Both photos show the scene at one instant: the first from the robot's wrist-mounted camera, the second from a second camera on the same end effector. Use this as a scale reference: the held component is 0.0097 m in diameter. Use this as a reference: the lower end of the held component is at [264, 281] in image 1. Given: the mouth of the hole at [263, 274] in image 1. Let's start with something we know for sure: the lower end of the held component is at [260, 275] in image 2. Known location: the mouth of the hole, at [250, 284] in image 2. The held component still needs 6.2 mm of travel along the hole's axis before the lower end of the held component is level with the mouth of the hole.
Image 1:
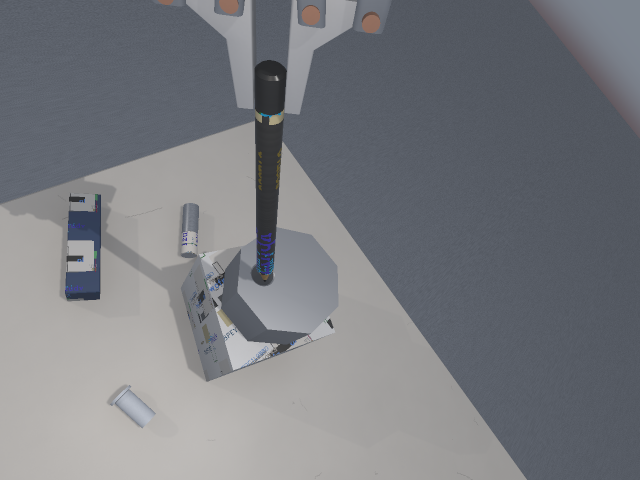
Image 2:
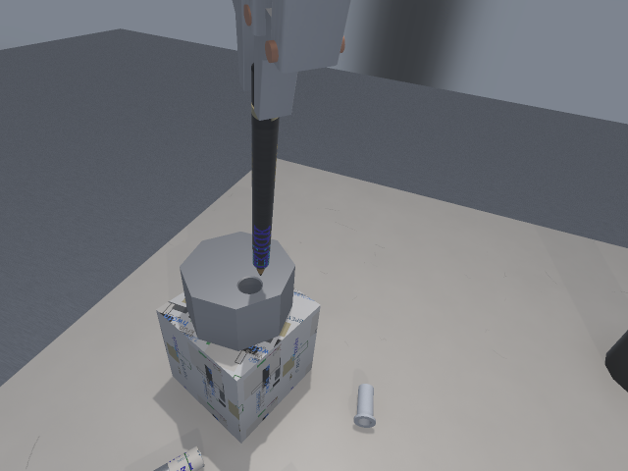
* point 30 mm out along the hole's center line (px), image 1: [280, 257]
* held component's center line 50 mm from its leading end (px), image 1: [266, 237]
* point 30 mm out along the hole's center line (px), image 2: [249, 247]
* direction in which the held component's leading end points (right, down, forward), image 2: [-0.13, 0.53, 0.84]
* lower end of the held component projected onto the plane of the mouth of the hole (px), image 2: [260, 282]
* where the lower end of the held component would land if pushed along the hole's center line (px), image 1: [261, 284]
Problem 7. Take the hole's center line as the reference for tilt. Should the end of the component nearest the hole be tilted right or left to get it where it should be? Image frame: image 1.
left
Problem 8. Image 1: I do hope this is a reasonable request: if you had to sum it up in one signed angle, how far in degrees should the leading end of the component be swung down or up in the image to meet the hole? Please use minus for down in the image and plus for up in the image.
+7°
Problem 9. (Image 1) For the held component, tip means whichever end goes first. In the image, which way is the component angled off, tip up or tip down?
Tip down
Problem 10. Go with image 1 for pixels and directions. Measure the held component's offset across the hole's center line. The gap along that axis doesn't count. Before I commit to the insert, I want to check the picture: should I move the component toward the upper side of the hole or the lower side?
Move it toward the upper side in the picture.
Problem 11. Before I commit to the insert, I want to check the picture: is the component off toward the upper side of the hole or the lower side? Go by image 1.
It's off toward the lower side in the picture.
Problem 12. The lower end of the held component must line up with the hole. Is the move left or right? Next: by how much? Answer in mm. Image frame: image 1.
right, 0.5 mm
